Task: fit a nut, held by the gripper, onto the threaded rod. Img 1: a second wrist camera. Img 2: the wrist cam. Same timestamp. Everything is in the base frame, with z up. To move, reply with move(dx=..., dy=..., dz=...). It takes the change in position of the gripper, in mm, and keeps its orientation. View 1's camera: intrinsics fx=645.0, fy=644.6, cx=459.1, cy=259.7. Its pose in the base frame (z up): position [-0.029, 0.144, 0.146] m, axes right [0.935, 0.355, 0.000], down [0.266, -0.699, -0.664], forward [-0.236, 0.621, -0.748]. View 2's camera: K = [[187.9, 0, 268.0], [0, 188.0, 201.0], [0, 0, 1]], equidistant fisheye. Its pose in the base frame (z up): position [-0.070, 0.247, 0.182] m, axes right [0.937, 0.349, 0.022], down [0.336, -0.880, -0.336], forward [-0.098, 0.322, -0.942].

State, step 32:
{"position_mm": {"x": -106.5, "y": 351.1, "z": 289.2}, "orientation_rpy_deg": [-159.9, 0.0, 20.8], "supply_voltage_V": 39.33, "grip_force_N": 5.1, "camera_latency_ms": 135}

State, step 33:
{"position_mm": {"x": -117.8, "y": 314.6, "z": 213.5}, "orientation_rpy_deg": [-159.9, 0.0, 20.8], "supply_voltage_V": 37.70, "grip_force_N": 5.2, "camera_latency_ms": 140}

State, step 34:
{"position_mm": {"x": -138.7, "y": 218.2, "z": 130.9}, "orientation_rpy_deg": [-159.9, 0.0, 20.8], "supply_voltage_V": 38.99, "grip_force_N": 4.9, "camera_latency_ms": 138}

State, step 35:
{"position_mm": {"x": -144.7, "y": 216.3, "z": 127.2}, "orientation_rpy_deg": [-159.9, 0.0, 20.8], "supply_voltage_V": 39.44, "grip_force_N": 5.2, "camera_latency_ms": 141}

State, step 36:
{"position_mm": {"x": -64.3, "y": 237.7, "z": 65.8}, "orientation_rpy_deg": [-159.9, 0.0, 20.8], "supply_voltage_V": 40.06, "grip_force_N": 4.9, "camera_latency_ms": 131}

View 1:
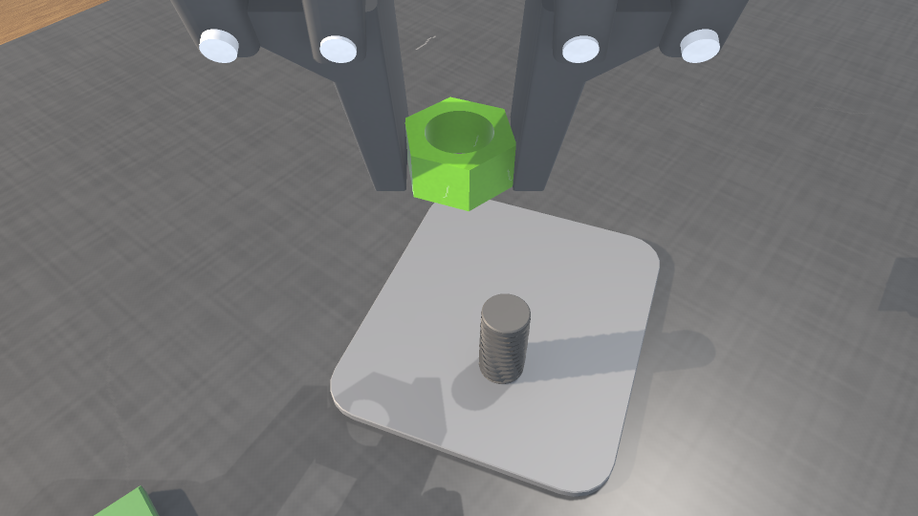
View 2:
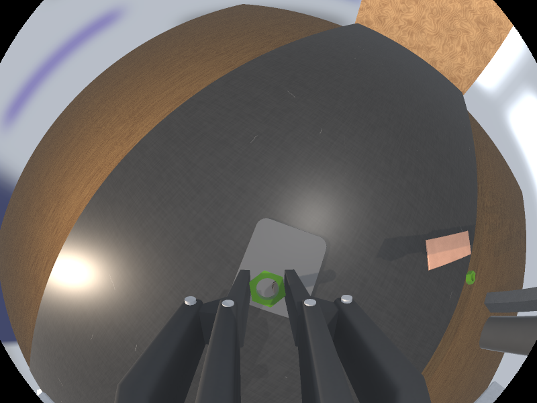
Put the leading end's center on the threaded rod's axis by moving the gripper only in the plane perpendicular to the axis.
move(dx=12.3, dy=-1.7, dz=0.0)
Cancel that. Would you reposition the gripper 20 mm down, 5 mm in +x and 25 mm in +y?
move(dx=5.0, dy=25.0, dz=-20.0)
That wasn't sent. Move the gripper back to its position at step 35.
move(dx=-80.4, dy=-21.4, dz=61.4)
